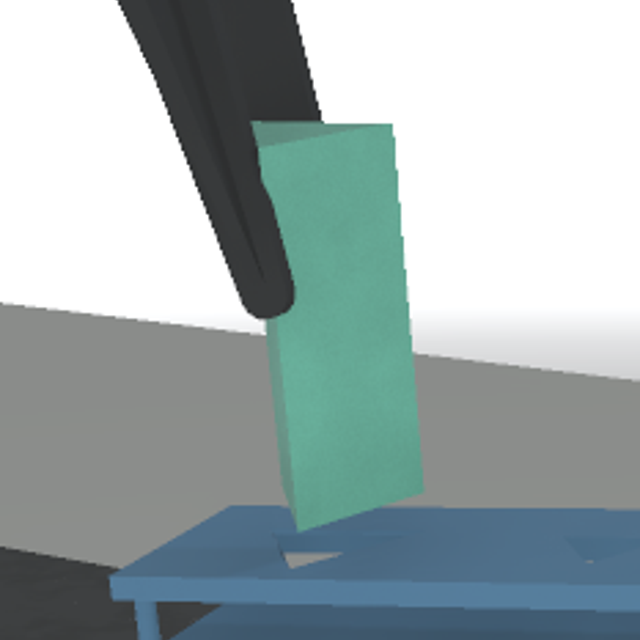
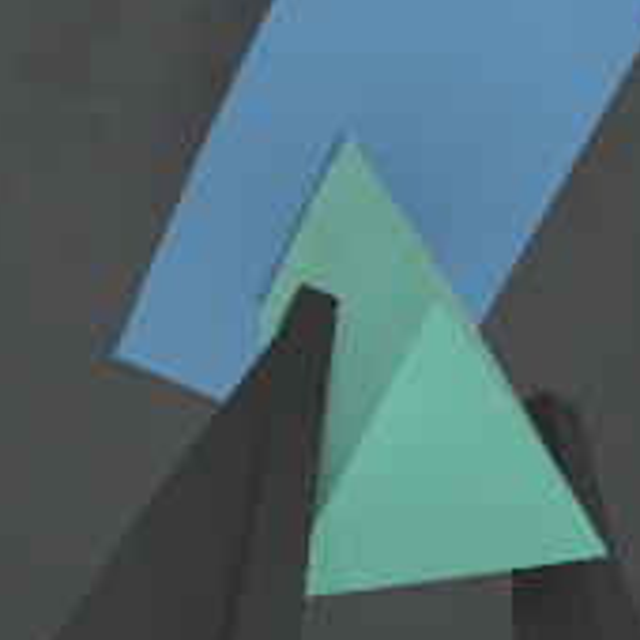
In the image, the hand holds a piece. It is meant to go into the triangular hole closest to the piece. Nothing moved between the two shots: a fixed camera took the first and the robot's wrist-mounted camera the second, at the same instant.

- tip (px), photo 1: (335, 503)
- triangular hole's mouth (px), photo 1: (327, 542)
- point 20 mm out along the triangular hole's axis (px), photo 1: (319, 462)
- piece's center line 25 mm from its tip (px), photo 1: (325, 402)
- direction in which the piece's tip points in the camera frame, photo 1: [0.05, 0.92, 0.39]
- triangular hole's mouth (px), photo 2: (349, 246)
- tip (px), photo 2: (354, 247)
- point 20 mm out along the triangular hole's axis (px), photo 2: (351, 278)
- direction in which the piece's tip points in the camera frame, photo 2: [-0.20, -0.45, 0.87]
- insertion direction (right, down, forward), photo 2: [-0.12, -0.45, 0.88]
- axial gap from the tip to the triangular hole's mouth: 9.8 mm
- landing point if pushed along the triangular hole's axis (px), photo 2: (353, 232)
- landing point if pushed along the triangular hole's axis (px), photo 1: (339, 542)
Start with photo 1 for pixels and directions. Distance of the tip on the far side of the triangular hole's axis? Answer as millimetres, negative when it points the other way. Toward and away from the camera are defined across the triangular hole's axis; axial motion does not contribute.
-0.7
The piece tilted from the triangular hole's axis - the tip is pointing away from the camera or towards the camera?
away
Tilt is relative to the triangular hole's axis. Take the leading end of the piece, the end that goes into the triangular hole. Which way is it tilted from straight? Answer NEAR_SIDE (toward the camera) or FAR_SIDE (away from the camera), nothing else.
FAR_SIDE
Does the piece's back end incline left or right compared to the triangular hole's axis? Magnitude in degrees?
0°
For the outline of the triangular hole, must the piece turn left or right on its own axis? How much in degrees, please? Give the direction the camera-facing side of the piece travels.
0°
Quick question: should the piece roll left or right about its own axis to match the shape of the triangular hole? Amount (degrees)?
0°
